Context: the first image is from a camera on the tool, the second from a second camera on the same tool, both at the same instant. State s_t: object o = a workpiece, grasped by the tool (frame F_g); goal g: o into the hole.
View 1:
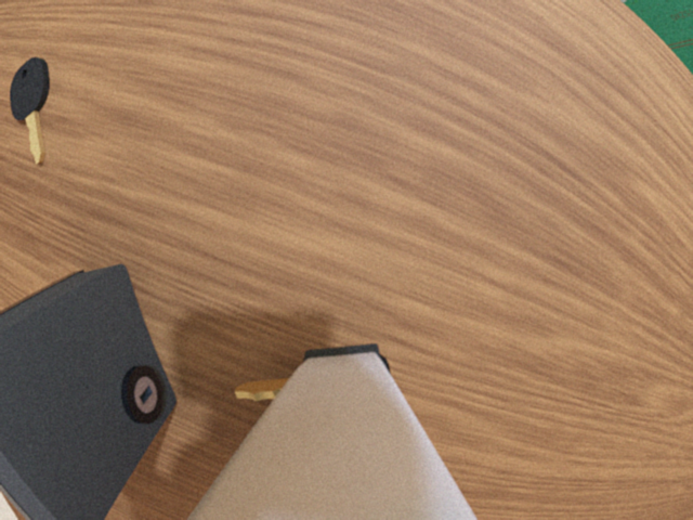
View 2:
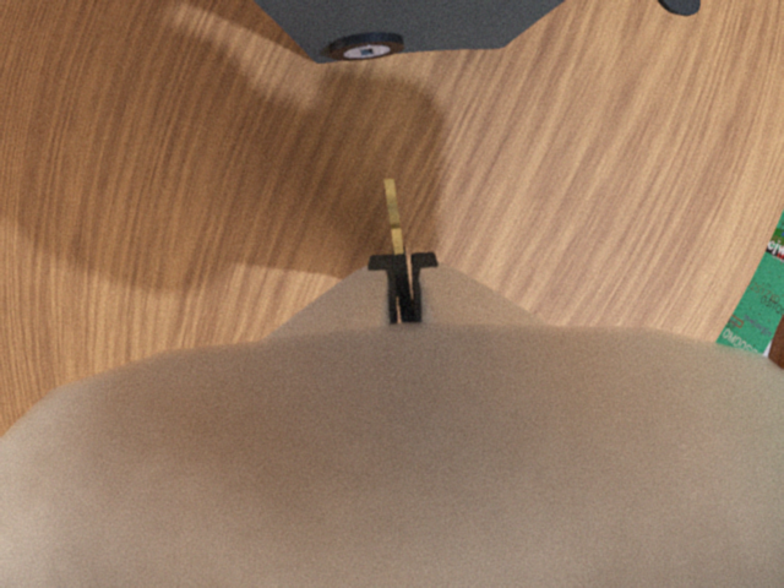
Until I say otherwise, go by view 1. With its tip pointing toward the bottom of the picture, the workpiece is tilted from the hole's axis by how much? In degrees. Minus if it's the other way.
1
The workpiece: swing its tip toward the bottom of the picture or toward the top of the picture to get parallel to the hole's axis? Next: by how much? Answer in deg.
1° up
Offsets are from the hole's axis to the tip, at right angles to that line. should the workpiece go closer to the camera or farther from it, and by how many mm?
farther from the camera, 2.6 mm
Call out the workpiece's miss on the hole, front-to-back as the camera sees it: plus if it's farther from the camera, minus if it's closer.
-2.6 mm
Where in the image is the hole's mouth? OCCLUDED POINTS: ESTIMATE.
[146, 394]
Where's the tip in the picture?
[236, 392]
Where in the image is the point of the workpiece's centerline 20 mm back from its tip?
[300, 387]
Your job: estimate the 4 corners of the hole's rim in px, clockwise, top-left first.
[149, 384], [152, 392], [143, 405], [139, 397]
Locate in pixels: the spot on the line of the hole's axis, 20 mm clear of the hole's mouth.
[192, 395]
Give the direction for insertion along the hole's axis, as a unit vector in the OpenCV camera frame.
[-0.98, 0.15, 0.09]
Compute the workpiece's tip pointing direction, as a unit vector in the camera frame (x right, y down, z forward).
[-0.98, 0.17, 0.10]
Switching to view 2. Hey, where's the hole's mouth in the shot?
[366, 51]
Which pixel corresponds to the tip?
[389, 178]
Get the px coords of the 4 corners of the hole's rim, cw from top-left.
[359, 49], [372, 48], [373, 54], [361, 55]
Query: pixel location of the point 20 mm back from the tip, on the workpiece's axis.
[398, 246]
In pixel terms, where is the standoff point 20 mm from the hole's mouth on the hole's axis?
[375, 119]
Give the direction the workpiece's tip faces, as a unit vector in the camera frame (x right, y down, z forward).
[-0.14, -0.91, -0.39]
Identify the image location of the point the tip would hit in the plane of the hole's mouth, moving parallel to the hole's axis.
[373, 49]
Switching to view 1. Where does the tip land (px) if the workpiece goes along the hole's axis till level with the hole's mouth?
[141, 393]
